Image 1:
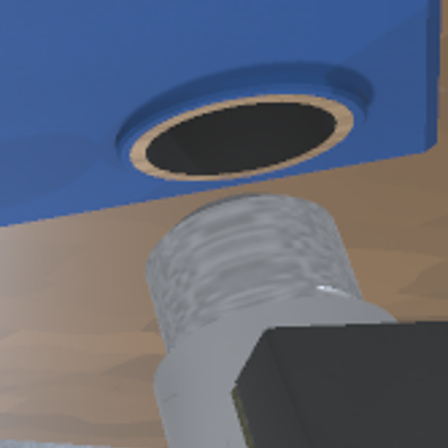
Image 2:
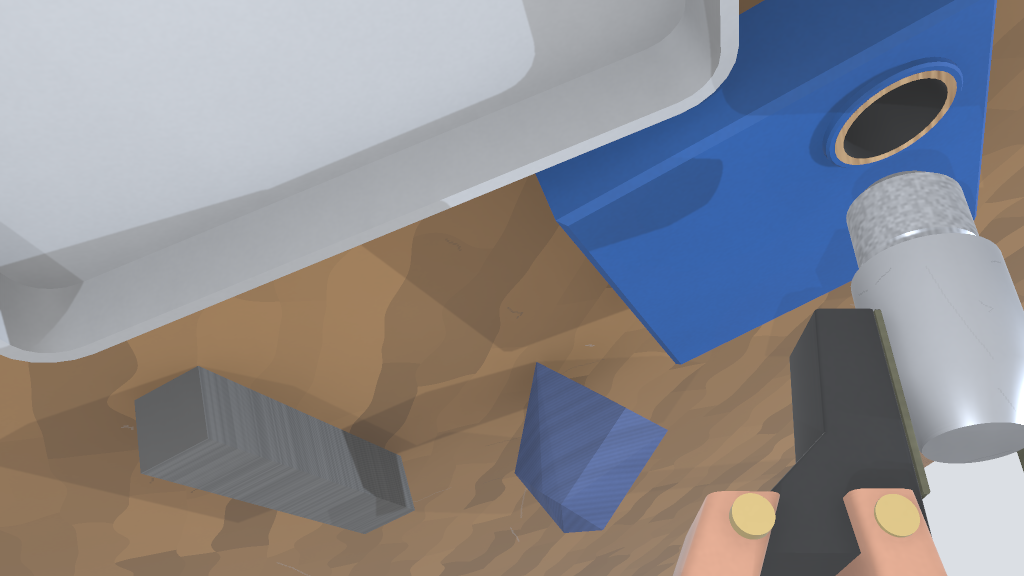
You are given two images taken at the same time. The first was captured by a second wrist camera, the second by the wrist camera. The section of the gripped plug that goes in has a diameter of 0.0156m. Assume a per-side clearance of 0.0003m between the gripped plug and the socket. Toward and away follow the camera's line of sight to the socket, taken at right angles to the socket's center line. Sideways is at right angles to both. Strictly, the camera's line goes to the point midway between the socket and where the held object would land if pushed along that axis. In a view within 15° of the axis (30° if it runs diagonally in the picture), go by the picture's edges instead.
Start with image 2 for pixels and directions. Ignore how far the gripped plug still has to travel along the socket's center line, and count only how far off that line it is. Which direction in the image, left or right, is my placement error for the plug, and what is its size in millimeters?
Left, 5.5 mm

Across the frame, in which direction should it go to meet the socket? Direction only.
right

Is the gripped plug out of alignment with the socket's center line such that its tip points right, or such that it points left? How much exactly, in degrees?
right, 13.2 degrees

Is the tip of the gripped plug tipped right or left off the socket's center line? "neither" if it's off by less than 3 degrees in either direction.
right

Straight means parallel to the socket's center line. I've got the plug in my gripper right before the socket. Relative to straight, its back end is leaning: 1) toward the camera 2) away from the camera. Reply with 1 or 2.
1
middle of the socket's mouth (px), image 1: (238, 140)
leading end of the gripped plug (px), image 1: (232, 233)
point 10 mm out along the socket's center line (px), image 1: (251, 241)
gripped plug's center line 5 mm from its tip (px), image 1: (246, 278)
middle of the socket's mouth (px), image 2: (894, 120)
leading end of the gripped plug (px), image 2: (899, 195)
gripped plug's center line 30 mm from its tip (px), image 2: (957, 380)
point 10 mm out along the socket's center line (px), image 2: (932, 169)
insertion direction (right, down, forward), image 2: [-0.30, -0.80, 0.51]
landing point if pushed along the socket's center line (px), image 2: (861, 142)
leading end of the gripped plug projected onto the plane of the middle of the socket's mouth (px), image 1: (218, 121)

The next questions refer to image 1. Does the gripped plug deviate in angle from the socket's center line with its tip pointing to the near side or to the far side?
far side
